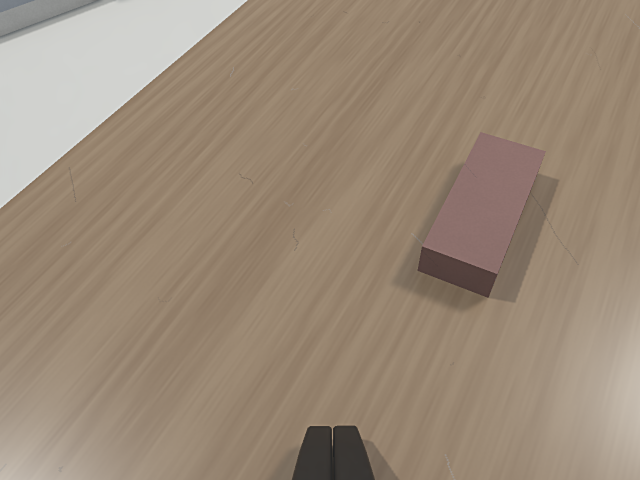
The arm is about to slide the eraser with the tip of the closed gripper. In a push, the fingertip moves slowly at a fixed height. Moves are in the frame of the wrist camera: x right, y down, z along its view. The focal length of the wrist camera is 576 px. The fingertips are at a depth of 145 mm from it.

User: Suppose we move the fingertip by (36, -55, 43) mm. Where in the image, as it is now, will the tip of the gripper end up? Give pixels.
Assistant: (439, 224)

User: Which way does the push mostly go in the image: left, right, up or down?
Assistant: up

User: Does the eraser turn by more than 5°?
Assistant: Yes.

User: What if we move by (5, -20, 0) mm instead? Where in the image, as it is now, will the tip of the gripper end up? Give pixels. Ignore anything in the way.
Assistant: (351, 359)

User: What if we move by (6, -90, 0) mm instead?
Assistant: (356, 79)

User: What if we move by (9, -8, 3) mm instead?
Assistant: (366, 400)

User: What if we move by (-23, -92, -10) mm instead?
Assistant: (235, 58)
